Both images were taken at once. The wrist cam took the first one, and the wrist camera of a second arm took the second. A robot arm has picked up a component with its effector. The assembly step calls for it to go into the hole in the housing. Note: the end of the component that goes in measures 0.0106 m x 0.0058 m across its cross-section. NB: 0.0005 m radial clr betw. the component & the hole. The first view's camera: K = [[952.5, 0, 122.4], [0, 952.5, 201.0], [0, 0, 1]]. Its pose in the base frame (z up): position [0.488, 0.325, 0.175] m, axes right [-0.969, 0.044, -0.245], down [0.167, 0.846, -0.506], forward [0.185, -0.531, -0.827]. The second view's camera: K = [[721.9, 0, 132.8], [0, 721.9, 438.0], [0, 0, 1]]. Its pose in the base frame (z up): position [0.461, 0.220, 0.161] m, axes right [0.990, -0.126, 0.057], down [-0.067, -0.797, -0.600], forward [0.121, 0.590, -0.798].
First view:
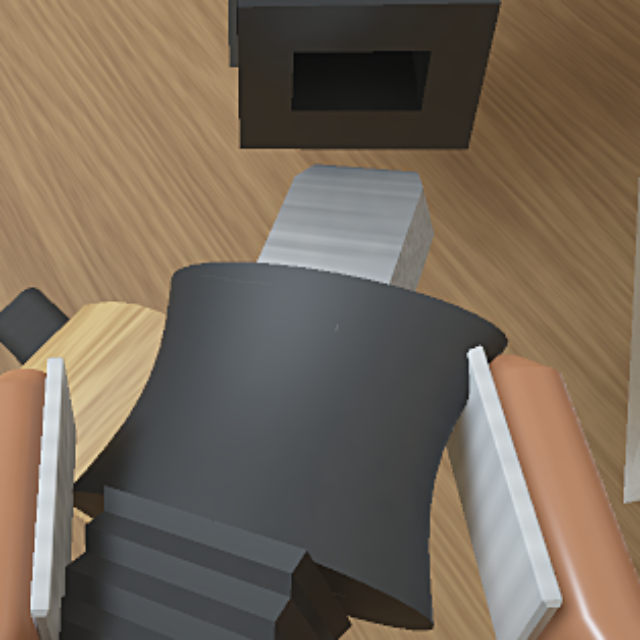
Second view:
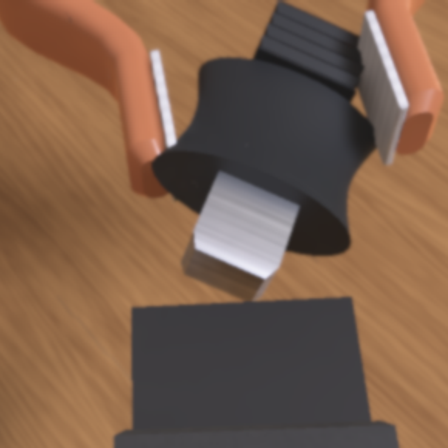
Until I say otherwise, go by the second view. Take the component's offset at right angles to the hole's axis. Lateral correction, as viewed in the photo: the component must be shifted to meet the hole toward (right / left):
Right
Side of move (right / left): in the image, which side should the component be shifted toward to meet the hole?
Right
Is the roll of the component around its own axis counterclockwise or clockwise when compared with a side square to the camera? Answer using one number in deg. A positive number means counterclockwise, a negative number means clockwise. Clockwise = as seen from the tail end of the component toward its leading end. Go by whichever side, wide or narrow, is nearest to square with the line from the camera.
+4
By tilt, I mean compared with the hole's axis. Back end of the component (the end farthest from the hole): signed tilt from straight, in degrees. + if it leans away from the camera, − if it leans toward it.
9°
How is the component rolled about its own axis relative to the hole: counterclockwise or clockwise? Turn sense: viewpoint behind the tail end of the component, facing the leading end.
counterclockwise
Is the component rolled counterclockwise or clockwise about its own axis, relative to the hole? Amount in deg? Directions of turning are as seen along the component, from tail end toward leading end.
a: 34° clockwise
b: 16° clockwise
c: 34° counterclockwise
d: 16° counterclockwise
d
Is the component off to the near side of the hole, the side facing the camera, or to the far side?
far
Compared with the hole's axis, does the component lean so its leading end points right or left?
left
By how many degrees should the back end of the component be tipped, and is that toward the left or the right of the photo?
19°, toward the left.
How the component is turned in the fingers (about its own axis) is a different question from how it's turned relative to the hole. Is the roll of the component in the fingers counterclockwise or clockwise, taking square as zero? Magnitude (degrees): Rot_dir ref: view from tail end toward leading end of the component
21° counterclockwise
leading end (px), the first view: x=370, y=186
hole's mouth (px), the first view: x=358, y=82
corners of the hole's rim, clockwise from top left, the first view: x=293, y=52, x=431, y=50, x=421, y=111, x=291, y=111
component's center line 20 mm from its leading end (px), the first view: x=290, y=394
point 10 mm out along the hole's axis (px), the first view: x=365, y=160
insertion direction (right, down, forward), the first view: [0.11, -0.73, 0.68]
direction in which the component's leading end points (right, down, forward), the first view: [0.42, -0.76, 0.50]
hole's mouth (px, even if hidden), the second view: x=235, y=346
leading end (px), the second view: x=223, y=276
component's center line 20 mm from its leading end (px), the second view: x=265, y=166
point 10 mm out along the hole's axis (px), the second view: x=229, y=269
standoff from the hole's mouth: 10.8 mm
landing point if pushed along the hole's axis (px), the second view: x=229, y=357
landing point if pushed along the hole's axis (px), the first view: x=362, y=101
